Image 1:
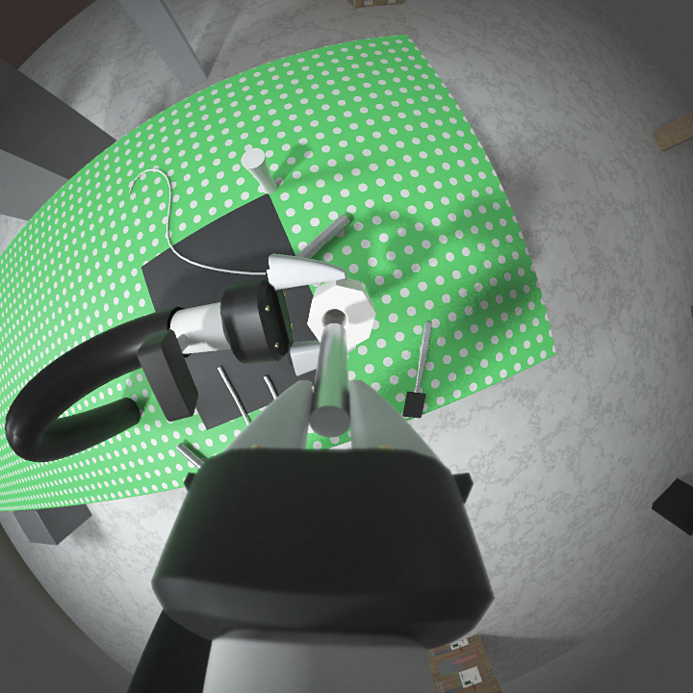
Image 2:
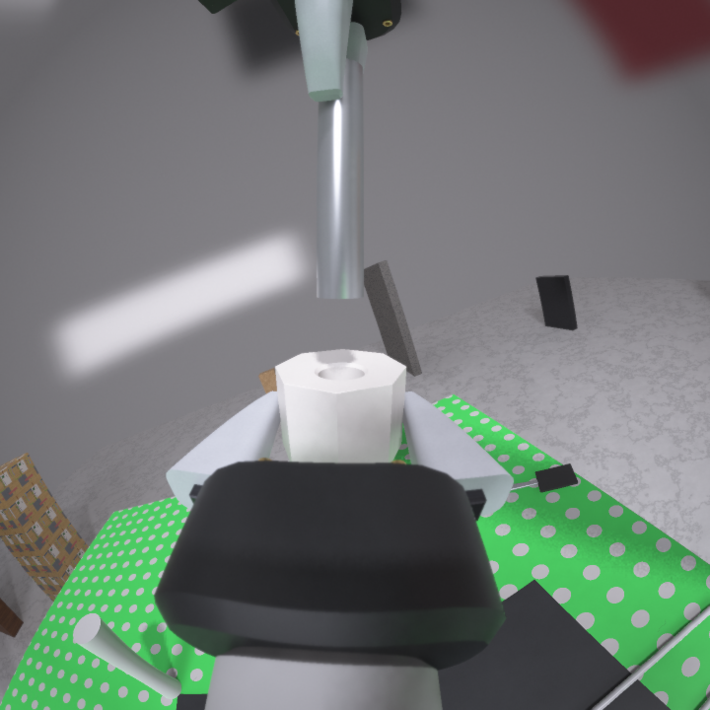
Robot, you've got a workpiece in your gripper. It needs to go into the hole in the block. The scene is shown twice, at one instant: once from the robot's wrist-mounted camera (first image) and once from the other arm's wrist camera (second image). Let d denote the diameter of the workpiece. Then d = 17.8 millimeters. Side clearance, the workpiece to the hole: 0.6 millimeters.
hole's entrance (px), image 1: [335, 320]
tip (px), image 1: [334, 334]
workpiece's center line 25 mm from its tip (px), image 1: [333, 349]
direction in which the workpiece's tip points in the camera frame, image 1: [-0.02, -0.42, 0.91]
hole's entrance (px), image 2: [341, 370]
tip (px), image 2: [340, 296]
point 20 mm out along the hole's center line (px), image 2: [340, 321]
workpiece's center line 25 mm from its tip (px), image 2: [340, 231]
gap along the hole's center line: 29.7 mm
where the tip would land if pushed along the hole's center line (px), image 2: [341, 370]
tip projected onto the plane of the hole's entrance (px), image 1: [335, 320]
